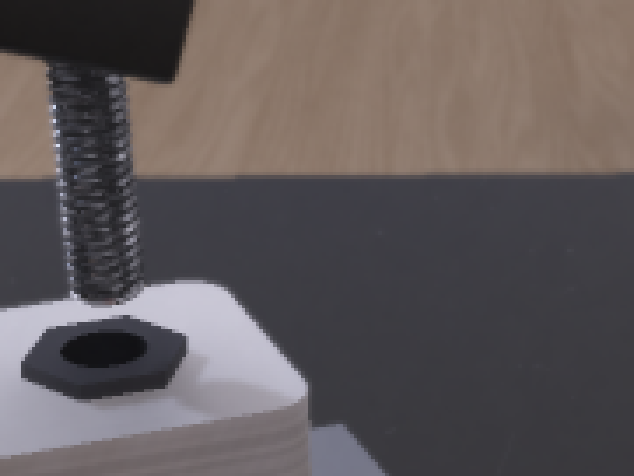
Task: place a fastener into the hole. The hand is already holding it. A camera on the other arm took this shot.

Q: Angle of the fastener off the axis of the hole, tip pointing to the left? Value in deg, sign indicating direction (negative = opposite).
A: -1
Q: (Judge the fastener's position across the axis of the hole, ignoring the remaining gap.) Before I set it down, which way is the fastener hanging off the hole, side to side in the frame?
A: Right
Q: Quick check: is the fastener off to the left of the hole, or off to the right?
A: It's off to the right.
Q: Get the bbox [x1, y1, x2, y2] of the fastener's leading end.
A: [70, 273, 144, 306]
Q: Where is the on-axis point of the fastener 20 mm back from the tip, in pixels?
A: (89,106)
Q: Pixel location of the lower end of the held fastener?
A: (107,289)
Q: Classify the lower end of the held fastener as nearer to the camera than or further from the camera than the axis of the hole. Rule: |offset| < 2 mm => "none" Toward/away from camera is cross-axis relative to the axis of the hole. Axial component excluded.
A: none
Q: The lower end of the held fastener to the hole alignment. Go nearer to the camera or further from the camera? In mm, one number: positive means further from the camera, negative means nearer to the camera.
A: -1
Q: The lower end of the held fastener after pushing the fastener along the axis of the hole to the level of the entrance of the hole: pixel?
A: (111,345)
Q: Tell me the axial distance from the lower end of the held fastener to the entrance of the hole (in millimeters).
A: 6 mm
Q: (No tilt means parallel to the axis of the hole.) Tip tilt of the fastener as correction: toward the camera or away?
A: As correction, the tip should be tilted 4° toward the camera.
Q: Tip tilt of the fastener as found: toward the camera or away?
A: As found, the tip is tilted 4° away from the camera.
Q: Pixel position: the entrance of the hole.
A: (104,348)
